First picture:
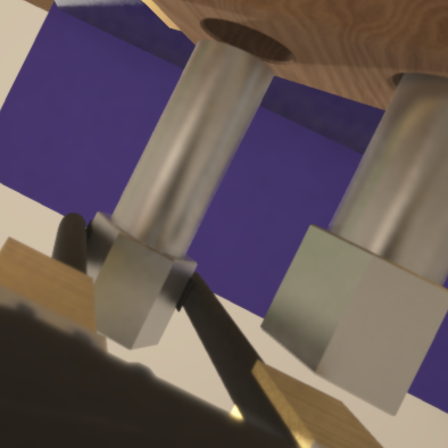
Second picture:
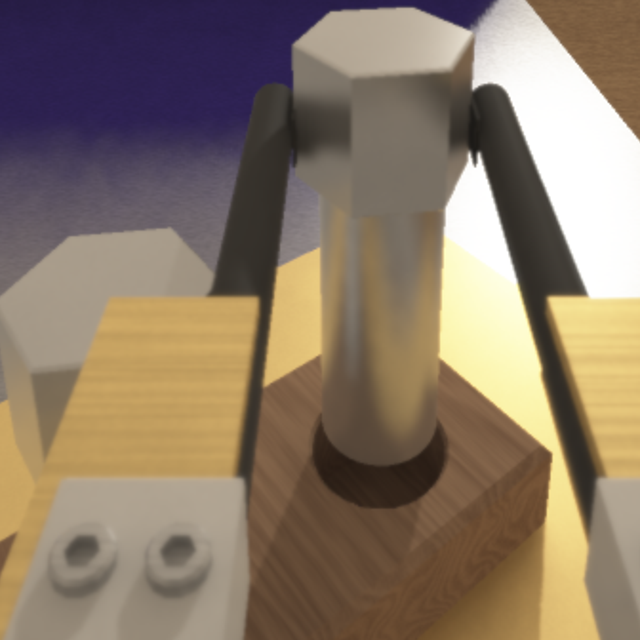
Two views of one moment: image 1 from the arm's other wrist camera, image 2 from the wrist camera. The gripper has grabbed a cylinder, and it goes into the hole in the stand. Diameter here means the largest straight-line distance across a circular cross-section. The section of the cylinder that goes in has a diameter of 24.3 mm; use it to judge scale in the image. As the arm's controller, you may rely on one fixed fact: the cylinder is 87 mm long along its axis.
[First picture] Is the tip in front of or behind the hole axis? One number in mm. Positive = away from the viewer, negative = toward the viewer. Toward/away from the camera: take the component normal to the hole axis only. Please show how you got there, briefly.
The first picture: tip at (235, 58), hole at (246, 42)
The second picture: tip at (379, 415), hole at (378, 444)
Let g be the gap along the axis, d the offset away from the first picture's camera, and s the offset to the right in the first picture
s ≈ -0.8 mm
In the first picture it looks 5.5 mm out along the axis: 0.96 g + 0.26 d = 5.5
In the second picture it looks 5.4 mm out along the axis: 0.66 g + 0.72 d - 0.2 s = 5.4
Solving: g = 5.0 mm, d = 2.7 mm
Answer: +2.7

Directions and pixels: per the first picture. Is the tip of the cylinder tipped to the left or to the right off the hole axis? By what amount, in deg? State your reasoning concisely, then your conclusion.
Tip at (235, 58)
50 mm back along its center line: (161, 207)
If it were straight, that would be at (161, 207)
The difference has a component of 0.0 px to the right
At about 3.42 px/mm, that's 0.0 / 3.42 = 0.0 mm
Its tail end leans asin(0.0 / 50) = 0° that way
Answer: 0 deg

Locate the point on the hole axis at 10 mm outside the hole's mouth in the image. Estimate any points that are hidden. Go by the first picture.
(231, 72)

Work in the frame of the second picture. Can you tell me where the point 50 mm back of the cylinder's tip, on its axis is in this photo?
(382, 214)

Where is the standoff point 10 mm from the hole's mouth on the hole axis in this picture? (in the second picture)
(379, 407)

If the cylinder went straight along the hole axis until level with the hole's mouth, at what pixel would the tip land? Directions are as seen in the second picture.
(378, 433)

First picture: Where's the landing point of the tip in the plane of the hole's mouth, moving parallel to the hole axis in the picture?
(242, 43)

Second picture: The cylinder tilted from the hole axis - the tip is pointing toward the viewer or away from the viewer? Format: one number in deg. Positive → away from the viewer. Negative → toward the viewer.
0

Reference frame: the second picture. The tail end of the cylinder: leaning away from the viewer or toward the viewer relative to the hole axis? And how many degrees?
0 deg
